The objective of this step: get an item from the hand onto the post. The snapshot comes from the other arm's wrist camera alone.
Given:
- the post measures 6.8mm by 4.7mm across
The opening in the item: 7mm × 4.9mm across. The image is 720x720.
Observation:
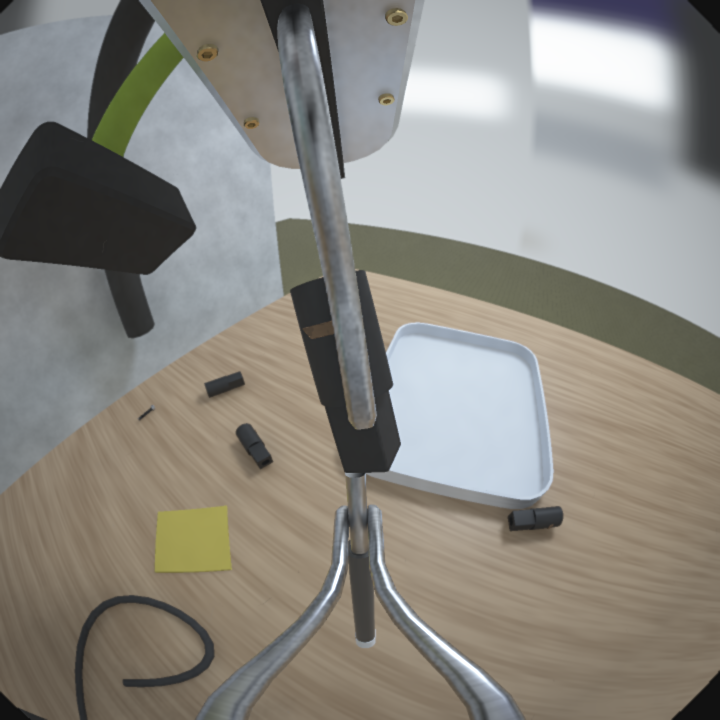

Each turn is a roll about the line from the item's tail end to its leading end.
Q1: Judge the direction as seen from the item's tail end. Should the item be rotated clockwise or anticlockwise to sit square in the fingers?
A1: anticlockwise

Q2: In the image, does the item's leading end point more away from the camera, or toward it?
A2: away

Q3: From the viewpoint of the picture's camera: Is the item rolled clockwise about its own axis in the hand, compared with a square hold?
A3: yes

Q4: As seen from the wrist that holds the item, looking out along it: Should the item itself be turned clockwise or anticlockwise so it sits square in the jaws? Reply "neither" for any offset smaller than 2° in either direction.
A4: anticlockwise
